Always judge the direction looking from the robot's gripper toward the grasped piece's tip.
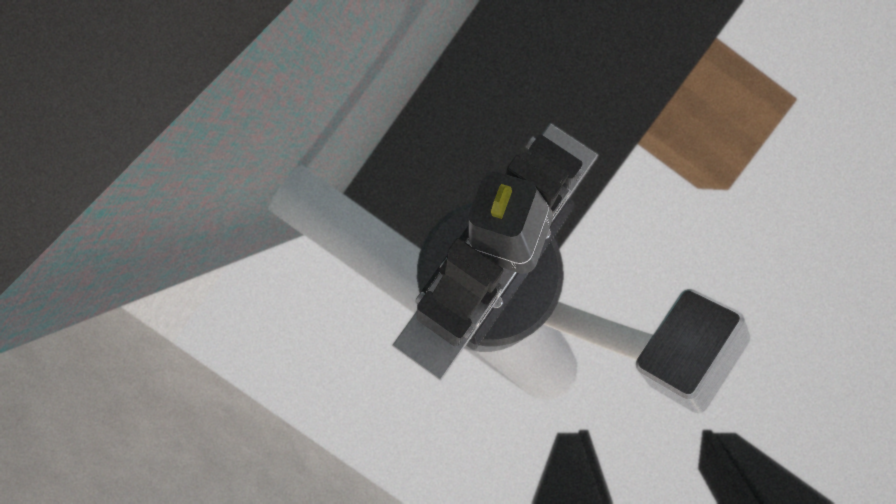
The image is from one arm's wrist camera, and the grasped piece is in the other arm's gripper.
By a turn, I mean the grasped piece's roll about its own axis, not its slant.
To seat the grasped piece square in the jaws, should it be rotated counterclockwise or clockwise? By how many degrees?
Counterclockwise, 15 degrees
